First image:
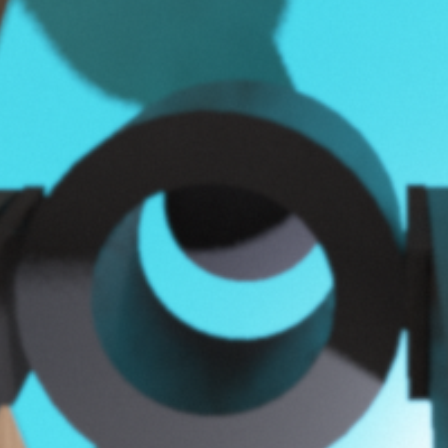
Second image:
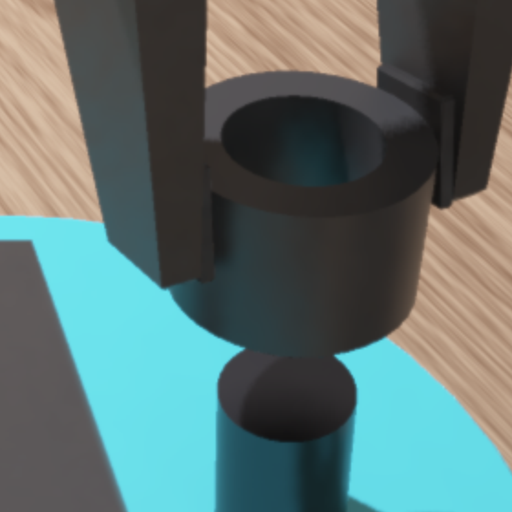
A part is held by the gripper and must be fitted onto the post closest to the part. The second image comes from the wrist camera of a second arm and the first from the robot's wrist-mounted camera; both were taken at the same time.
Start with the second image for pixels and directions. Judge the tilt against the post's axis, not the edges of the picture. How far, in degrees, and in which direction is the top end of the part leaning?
2° to the right

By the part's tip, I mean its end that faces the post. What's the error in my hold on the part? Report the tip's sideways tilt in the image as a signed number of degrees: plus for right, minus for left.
-2°

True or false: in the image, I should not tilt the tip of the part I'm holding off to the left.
True

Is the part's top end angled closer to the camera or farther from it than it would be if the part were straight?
It's angled farther from the camera.

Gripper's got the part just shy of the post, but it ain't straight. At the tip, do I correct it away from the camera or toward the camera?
Away
